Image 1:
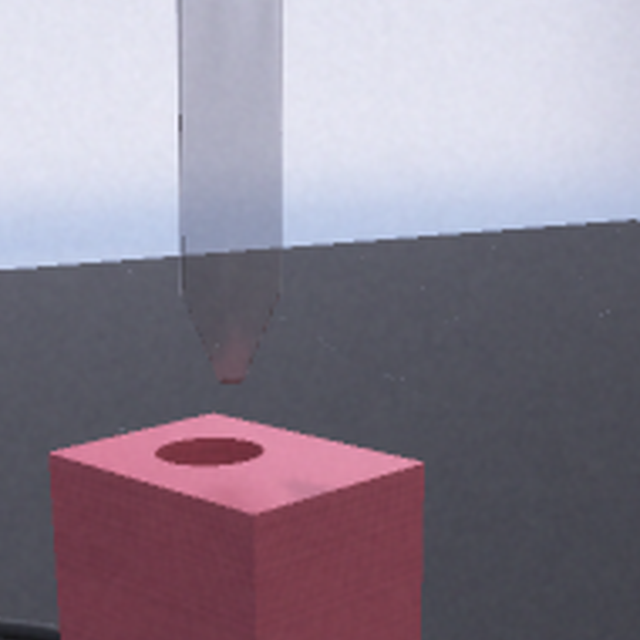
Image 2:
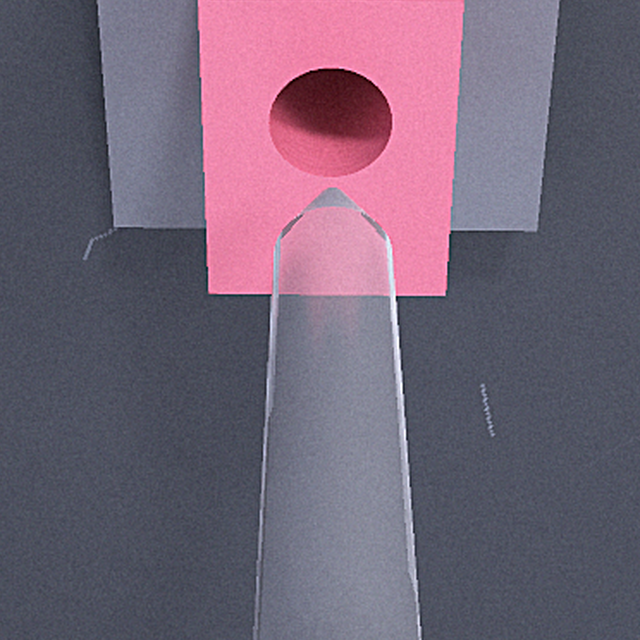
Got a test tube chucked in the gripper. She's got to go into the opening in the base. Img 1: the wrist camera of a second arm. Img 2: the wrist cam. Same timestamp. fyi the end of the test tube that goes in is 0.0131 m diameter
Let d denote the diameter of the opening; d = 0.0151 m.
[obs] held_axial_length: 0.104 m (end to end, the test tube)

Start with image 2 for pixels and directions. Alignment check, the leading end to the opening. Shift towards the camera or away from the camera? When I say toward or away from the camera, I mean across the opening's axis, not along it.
Towards

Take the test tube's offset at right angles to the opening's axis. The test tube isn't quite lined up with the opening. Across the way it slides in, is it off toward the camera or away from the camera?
away
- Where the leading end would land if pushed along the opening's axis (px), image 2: (331, 155)
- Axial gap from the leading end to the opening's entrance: 10.5 mm
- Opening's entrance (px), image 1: (209, 451)
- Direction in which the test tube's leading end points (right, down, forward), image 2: [0.03, -0.51, 0.86]
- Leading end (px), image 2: (332, 199)
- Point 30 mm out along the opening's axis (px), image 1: (203, 231)
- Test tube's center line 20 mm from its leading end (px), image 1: (230, 230)
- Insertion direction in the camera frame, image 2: [0.03, -0.49, 0.87]

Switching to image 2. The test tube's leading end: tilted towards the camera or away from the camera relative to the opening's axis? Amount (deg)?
Towards, 2°

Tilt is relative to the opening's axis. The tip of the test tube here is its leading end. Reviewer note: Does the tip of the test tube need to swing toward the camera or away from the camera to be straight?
The tip needs to swing 2° away from the camera.
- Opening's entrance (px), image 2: (330, 123)
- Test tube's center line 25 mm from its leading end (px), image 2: (333, 331)
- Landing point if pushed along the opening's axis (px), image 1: (232, 456)
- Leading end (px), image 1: (231, 381)
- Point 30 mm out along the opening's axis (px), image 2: (332, 259)
